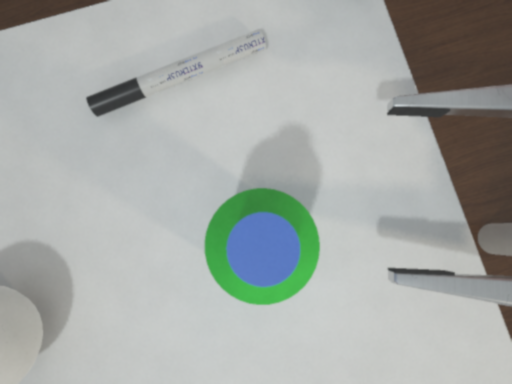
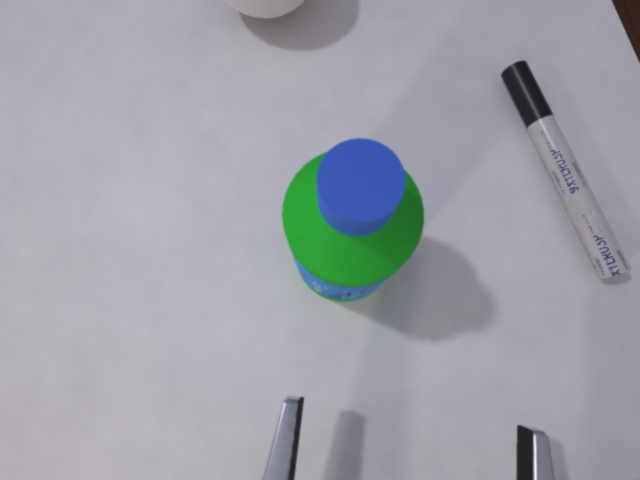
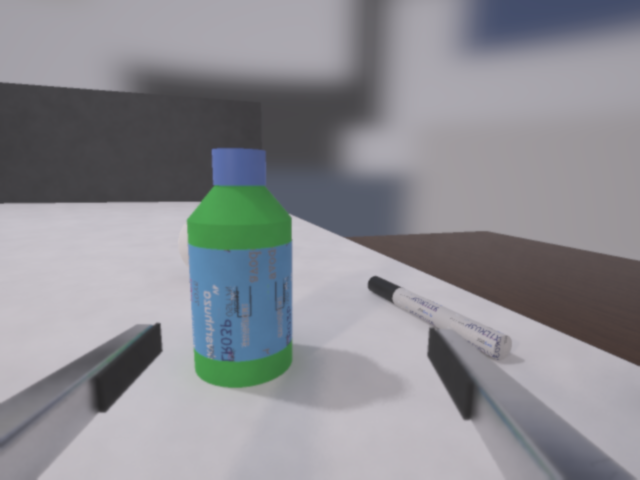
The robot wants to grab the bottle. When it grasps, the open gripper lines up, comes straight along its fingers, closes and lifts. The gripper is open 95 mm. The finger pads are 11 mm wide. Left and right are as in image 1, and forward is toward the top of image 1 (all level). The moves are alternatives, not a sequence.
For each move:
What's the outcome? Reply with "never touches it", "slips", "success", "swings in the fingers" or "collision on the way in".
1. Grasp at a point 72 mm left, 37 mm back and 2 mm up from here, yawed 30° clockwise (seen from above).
success
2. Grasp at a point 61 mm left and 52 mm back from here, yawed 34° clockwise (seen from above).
slips
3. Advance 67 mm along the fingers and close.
collision on the way in
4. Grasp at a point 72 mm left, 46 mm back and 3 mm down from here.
success
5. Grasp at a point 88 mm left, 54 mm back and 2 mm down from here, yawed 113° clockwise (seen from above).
slips
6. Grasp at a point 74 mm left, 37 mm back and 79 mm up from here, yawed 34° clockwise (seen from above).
never touches it
